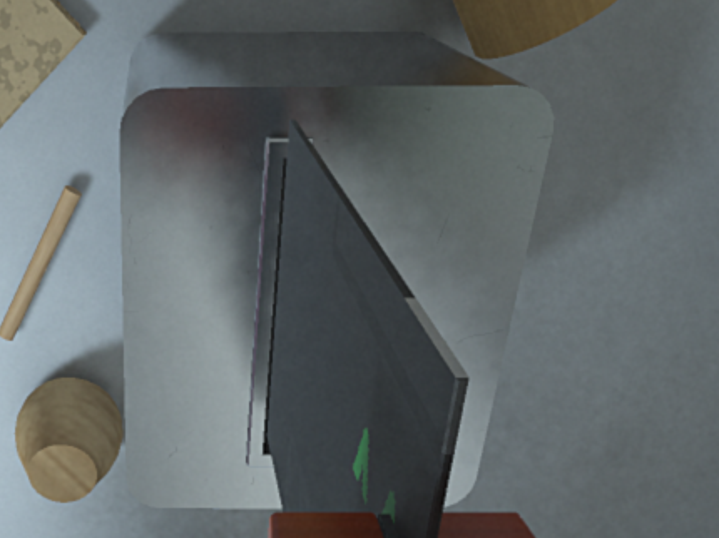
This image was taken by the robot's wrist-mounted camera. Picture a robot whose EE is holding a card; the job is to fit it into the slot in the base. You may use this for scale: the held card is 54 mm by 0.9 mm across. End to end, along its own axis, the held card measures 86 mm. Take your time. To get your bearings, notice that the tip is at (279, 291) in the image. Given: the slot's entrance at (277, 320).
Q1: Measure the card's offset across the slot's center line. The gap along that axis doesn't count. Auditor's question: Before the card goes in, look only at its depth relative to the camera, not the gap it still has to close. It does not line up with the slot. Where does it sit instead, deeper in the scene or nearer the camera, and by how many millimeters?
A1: Nearer the camera, 7.0 mm

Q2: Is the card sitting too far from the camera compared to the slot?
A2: No

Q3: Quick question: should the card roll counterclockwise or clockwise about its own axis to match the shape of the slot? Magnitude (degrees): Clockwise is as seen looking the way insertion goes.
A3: 0°

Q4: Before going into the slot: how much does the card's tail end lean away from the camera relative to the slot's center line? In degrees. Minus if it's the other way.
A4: -1

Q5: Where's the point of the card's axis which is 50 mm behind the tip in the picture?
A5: (330, 449)

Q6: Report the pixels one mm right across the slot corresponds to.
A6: 5.9

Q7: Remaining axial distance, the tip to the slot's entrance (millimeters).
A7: 4.9 mm

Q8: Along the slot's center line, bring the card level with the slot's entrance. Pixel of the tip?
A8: (276, 280)
